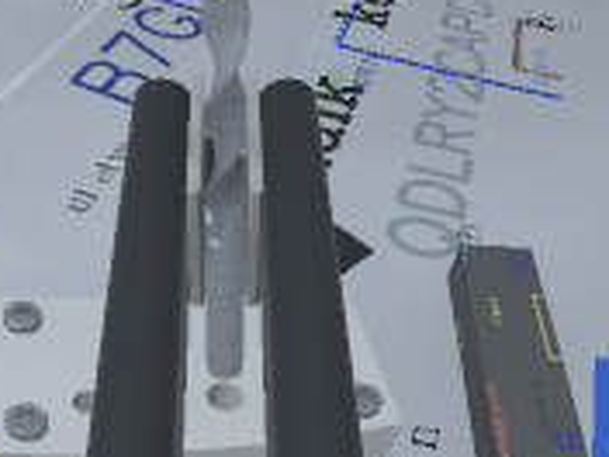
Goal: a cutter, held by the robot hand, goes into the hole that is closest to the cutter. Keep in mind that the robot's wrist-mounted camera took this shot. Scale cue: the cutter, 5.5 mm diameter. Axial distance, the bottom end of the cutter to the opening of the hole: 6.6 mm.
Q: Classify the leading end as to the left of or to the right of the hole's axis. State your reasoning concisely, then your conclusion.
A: Leading end at (224, 367), hole at (225, 396)
Gap along the axis ≈ 6.6 mm
Pushed straight in, it lands at (219, 390)
Its miss has a component of 7.3 px left
Scale that way ≈ 6.33 px/mm
Offset = 7.3 / 6.33 = 1.2 mm
Final answer: Left
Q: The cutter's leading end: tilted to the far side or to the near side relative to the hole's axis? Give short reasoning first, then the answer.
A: If it were straight, the cutter would be seen about 38° from end-on
It's seen about 33° from end-on
Its top leans 38 - 33 = 5° to the near side, so its leading end points to the far side
Final answer: Far side
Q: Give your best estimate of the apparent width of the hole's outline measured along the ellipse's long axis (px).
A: 38 px
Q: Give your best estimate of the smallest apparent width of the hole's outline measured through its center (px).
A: 28 px
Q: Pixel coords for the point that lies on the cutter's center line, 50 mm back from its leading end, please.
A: (224, 144)
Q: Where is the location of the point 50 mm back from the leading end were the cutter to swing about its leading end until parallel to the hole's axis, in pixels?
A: (280, 126)
